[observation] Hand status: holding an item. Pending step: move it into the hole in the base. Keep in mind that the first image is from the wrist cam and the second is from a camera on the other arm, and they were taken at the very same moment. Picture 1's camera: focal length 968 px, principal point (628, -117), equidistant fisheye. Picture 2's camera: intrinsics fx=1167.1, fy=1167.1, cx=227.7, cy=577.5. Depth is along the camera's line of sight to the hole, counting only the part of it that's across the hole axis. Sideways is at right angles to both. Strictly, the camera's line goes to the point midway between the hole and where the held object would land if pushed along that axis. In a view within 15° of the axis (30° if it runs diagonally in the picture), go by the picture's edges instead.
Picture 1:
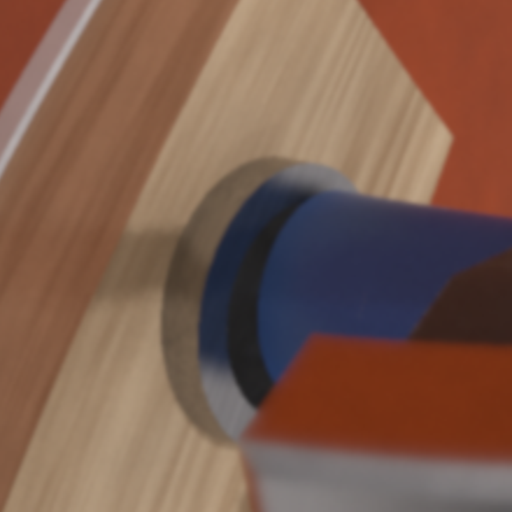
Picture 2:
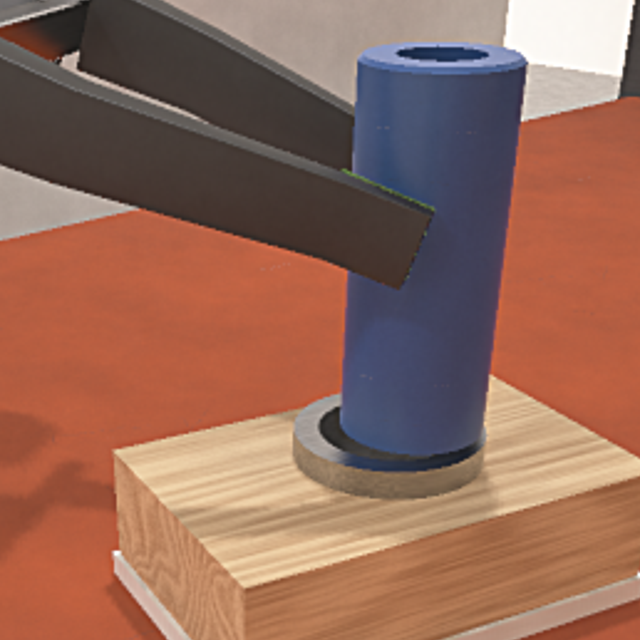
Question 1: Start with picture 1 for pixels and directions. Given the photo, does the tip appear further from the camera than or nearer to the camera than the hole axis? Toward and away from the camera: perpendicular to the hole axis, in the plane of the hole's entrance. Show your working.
Picture 1: tip at (327, 297), hole at (300, 311)
Picture 2: tip at (411, 422), hole at (389, 428)
Let g be the gap along the axis, d the offset away from picture 1's camera, and s the offset downward in picture 1
s ≈ -3.7 mm
In picture 1 it looks 3.9 mm out along the axis: 0.82 g + 0.57 d + 0.01 s = 3.9
In picture 2 it looks 1.7 mm out along the axis: 0.9 g - 0.28 d - 0.32 s = 1.7
Solving: g = 1.9 mm, d = 4.2 mm
Final answer: further

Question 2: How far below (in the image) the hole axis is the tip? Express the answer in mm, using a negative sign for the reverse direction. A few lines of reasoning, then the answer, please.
Tip at (327, 297), hole at (300, 311)
Gap along the axis ≈ 1.9 mm
Pushed straight in, it lands at (318, 294)
Its miss has a component of 21.1 px toward the top of the picture
Scale that way ≈ 5.68 px/mm
Offset = 21.1 / 5.68 = 3.7 mm
Final answer: -3.7
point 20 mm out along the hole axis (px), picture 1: (401, 337)
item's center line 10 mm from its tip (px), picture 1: (376, 308)
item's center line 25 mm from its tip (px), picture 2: (418, 333)
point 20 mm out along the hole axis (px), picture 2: (394, 358)
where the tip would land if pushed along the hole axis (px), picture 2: (410, 429)
